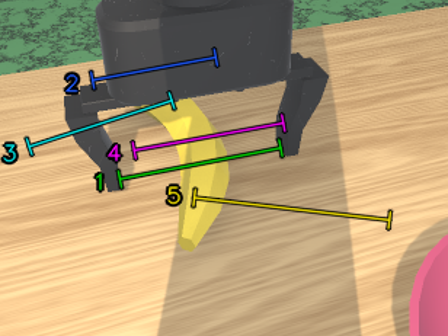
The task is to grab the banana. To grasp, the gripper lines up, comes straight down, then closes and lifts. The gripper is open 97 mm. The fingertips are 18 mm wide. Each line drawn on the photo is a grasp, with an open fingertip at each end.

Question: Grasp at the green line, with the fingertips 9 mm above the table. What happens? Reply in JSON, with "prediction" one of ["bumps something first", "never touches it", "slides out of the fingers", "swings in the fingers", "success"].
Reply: {"prediction": "success"}
